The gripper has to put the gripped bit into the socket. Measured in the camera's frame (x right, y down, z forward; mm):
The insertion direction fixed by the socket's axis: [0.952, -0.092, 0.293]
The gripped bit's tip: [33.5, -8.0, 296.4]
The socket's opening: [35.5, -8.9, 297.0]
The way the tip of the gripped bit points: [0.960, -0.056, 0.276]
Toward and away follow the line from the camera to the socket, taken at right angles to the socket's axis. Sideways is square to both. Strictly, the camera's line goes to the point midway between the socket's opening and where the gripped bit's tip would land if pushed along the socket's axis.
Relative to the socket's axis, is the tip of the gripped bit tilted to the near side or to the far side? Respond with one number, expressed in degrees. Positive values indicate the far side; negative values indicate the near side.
-1.1

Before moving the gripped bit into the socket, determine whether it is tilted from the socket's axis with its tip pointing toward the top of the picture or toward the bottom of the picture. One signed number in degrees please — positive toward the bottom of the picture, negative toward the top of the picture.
2.1

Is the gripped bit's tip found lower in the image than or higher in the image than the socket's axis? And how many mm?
Lower, 0.7 mm
